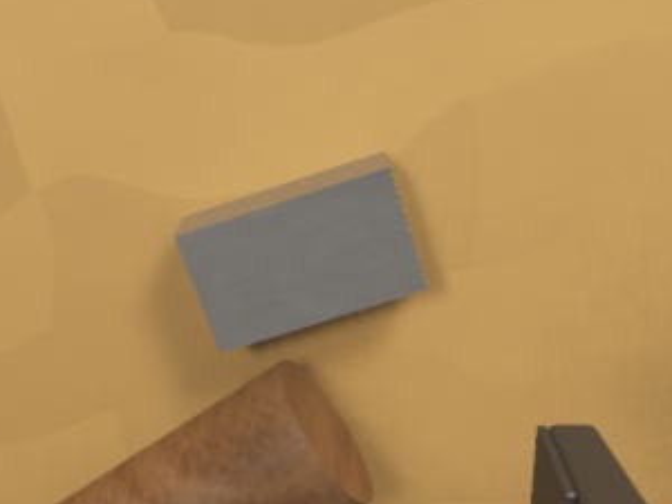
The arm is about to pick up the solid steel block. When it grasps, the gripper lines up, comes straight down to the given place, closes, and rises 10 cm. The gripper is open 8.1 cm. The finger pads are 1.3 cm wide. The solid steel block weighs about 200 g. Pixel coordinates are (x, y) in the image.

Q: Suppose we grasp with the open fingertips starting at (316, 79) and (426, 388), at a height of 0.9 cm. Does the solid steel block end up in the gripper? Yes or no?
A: Yes
